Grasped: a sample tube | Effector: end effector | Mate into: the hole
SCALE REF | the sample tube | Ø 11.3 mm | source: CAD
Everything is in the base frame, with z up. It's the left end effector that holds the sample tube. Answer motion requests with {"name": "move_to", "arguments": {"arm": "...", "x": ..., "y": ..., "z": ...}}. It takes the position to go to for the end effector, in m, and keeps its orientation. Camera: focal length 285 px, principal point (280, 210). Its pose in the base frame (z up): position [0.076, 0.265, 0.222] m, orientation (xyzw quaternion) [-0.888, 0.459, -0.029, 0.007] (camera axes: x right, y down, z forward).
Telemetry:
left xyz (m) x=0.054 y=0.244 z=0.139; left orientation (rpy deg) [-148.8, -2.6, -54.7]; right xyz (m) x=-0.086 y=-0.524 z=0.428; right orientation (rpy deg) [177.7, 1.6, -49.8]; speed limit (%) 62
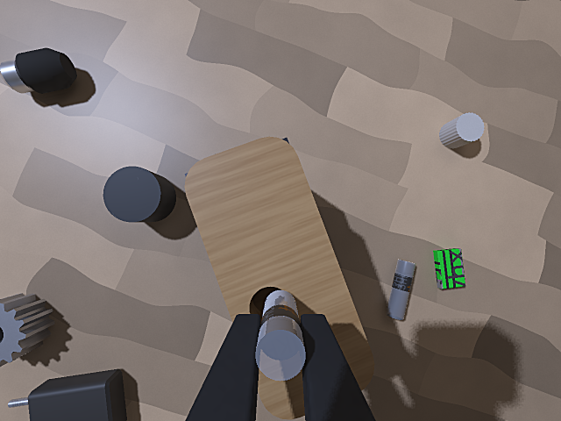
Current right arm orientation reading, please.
[177.7, 1.6, -49.8]
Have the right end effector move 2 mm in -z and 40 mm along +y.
{"name": "move_to", "arguments": {"arm": "right", "x": -0.086, "y": -0.484, "z": 0.426}}
